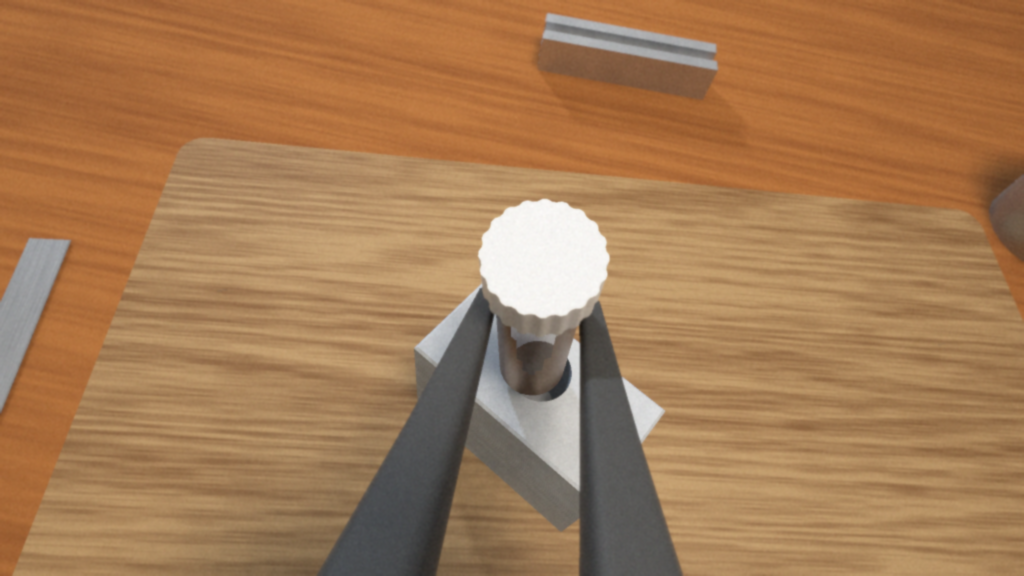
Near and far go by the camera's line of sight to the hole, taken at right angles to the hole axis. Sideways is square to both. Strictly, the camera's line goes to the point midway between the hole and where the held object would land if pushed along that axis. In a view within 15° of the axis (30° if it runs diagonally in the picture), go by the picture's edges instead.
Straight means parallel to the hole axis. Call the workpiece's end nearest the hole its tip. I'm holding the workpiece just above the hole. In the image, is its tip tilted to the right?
Yes
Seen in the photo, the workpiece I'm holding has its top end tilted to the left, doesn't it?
Yes
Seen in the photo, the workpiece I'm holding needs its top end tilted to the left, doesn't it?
No
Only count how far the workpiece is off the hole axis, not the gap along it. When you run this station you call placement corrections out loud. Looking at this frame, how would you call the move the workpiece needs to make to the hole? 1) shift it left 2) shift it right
2
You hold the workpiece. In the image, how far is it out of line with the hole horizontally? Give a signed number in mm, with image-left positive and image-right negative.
+3.6 mm
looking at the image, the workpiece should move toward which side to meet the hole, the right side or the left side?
the right side
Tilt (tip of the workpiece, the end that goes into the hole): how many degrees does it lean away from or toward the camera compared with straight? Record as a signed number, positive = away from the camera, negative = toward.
9°
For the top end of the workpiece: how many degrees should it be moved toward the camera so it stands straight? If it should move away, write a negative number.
-9°
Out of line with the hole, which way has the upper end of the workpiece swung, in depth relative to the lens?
Toward the lens
